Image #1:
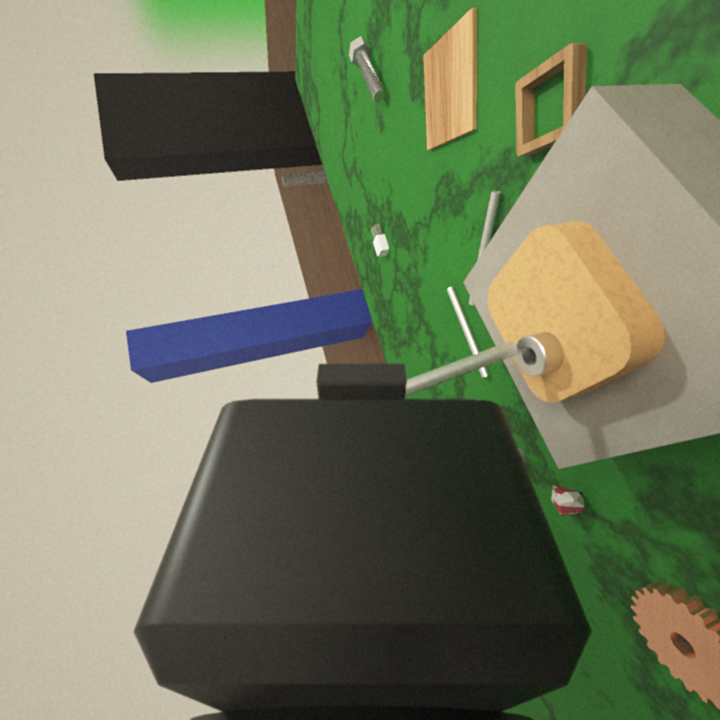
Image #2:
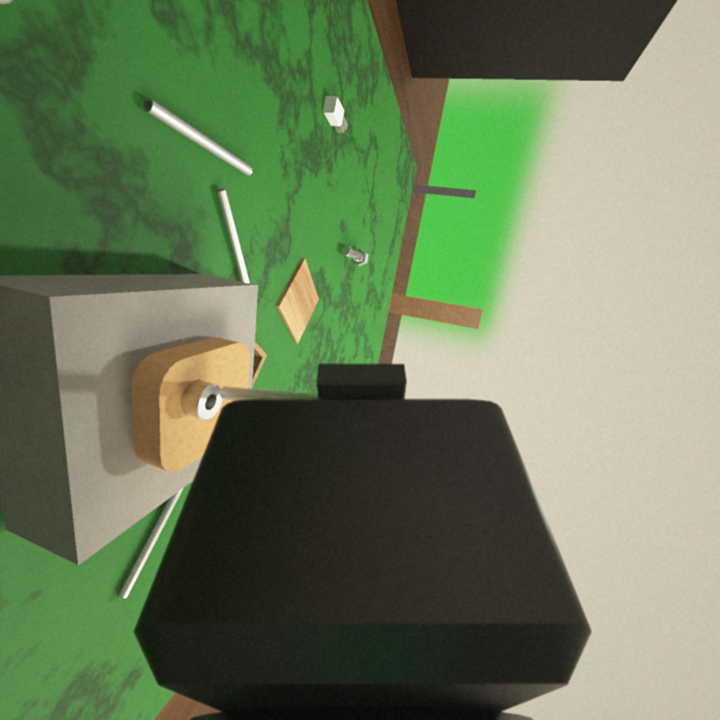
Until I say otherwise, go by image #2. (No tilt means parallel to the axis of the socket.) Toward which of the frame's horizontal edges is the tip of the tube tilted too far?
Toward the bottom edge
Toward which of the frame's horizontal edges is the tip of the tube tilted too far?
Toward the bottom edge
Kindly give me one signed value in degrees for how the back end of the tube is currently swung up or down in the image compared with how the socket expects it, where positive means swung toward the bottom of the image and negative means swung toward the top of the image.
-8.2°
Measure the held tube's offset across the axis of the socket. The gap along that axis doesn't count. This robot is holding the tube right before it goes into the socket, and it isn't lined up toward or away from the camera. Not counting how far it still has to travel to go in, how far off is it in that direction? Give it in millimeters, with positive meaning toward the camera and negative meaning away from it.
-4 mm
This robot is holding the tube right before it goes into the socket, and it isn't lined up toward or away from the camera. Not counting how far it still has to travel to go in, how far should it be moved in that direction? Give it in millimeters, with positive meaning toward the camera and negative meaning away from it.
+4 mm
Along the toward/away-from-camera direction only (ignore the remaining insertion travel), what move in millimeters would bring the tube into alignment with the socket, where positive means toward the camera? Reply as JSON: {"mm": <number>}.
{"mm": 4}
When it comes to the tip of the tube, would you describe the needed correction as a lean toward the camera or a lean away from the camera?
Toward
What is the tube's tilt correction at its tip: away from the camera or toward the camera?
The tip needs 8.2° toward the camera.
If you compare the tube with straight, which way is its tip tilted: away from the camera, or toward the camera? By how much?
Away from the camera, 8.2 degrees
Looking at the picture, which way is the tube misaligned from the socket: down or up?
Up
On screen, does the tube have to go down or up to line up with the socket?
Down
